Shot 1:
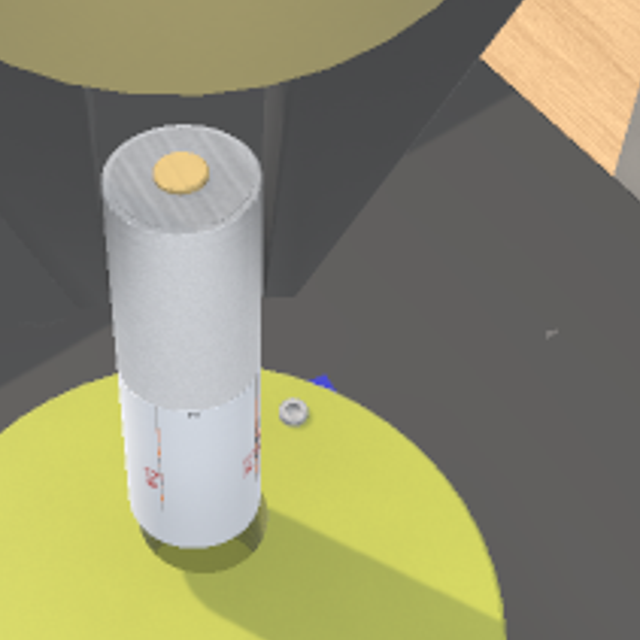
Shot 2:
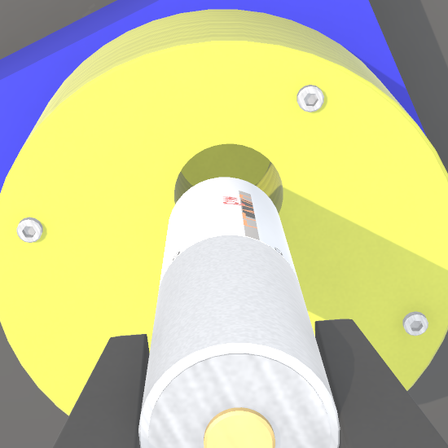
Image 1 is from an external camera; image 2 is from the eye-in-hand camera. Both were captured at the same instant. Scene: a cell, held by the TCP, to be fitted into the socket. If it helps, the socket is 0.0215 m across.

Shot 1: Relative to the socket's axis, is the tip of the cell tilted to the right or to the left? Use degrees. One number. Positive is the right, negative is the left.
1

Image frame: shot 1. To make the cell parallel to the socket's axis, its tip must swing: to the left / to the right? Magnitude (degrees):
1 deg left

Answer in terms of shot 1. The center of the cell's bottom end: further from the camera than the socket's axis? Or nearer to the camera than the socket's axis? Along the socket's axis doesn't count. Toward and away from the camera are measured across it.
nearer

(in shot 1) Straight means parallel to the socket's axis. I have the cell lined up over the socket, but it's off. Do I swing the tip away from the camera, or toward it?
Away from the camera.

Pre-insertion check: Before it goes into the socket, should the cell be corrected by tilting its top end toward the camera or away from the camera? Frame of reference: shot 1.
Its top end should be tilted 7° toward the camera.
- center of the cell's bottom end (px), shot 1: (194, 494)
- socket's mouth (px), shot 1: (203, 514)
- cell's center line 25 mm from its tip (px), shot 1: (190, 395)
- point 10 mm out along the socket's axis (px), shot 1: (202, 485)
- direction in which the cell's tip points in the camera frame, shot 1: [0.06, 0.67, 0.74]
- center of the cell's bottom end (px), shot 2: (224, 231)
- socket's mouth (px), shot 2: (228, 195)
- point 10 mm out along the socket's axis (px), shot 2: (230, 215)
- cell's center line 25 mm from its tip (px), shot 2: (227, 280)
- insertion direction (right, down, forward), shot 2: [0.00, -0.33, 0.94]
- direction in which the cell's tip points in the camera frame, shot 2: [0.02, -0.22, 0.98]
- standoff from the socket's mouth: 11.4 mm
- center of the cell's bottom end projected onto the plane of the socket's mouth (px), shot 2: (222, 207)
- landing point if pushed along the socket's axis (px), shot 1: (195, 528)
